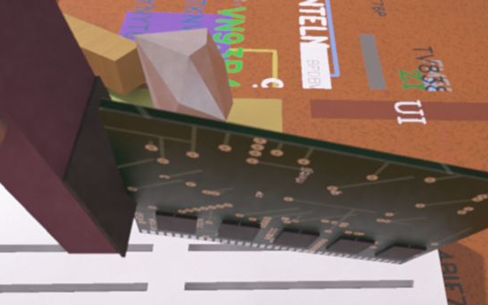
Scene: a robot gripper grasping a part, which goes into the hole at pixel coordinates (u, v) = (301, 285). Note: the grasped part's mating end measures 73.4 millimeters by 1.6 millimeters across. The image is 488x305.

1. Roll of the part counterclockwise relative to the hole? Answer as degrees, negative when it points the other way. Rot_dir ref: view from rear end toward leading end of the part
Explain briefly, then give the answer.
Across its leading end, its midline runs from (146, 230) to (396, 261)
Matched to the hole, that would run from (145, 237) to (396, 255)
So it's rolled about 3° clockwise
Answer: -3

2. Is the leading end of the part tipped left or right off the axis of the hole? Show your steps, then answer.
Leading end at (280, 247)
50 mm back along its center line: (334, 187)
If it were straight, that would be at (276, 110)
The difference has a component of 59.2 px right
At about 5.47 px/mm, that's 59.2 / 5.47 = 10.8 mm
Its rear end leans asin(10.8 / 50) = 12° that way, so its leading end points left
Answer: Left

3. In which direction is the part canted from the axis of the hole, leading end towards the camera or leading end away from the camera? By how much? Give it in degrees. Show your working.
Leading end at (280, 247)
50 mm back along its center line: (334, 187)
If it were straight, that would be at (276, 110)
The difference has a component of 61.8 px towards the camera
At about 4.2 px/mm, that's 61.8 / 4.2 = 14.7 mm
Its rear end leans asin(14.7 / 50) = 17° that way, so its leading end points away from the camera
Answer: Away, 17°

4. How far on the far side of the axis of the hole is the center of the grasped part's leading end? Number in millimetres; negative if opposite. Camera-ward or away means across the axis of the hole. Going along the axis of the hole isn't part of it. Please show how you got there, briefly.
Leading end at (280, 247), hole at (301, 285)
Gap along the axis ≈ 24.9 mm
Pushed straight in, it lands at (281, 286)
Its miss has a component of 1.5 px towards the camera
Scale that way ≈ 2.77 px/mm
Offset = 1.5 / 2.77 = 0.5 mm
Answer: -0.5
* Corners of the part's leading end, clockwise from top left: (146, 227), (396, 258), (395, 264), (145, 233)
